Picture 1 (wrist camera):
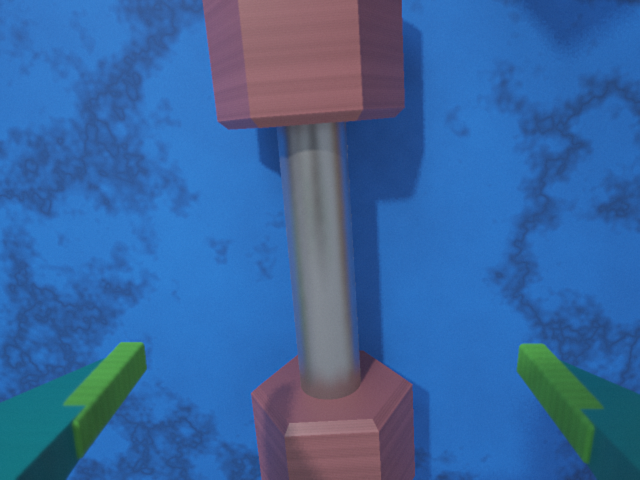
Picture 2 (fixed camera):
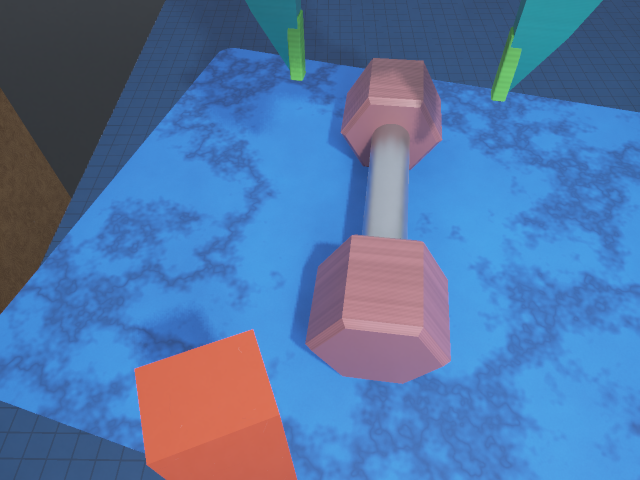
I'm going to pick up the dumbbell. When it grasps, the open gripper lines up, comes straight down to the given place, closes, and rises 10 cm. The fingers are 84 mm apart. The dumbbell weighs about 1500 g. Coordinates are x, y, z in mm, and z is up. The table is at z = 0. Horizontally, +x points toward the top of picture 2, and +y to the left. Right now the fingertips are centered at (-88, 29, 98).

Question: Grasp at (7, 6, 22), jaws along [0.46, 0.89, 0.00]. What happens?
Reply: It slips out as the fingers close.
